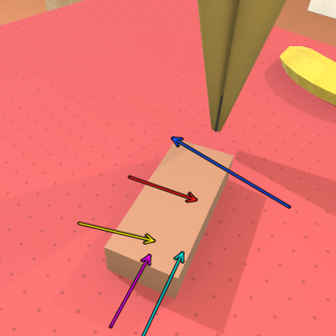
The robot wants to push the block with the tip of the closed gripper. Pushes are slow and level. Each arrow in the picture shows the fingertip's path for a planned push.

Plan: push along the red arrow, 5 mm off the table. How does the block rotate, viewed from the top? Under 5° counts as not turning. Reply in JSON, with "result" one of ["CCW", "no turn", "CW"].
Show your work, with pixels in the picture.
The push goes from (129, 177) to (195, 199).
In the picture, it goes mostly right.
The center of mass is at (175, 207). Projected to the push's height, it's at (175, 213).
The push's line passes above the center of mass.
Pushing right, above the center of mass, turns it clockwise.
Answer: {"result": "CW"}
